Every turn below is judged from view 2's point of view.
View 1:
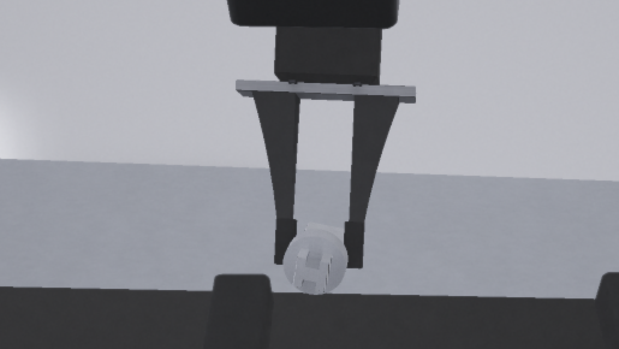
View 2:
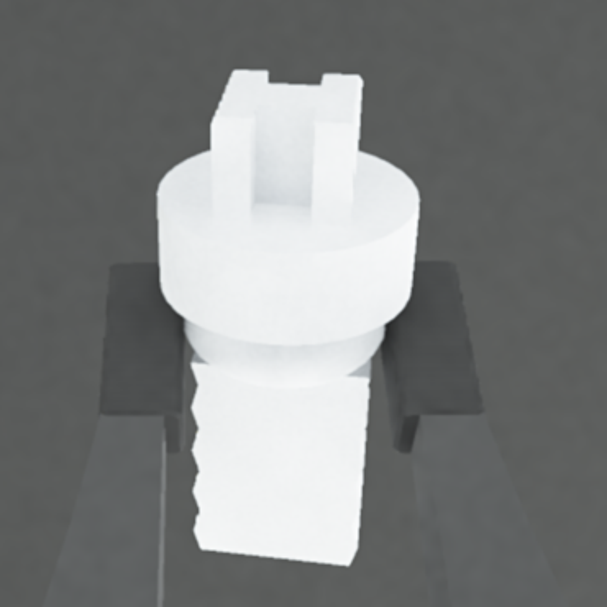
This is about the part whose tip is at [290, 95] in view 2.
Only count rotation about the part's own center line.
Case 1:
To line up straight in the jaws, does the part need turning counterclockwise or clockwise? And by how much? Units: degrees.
9° counterclockwise
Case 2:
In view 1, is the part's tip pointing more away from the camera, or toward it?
Toward
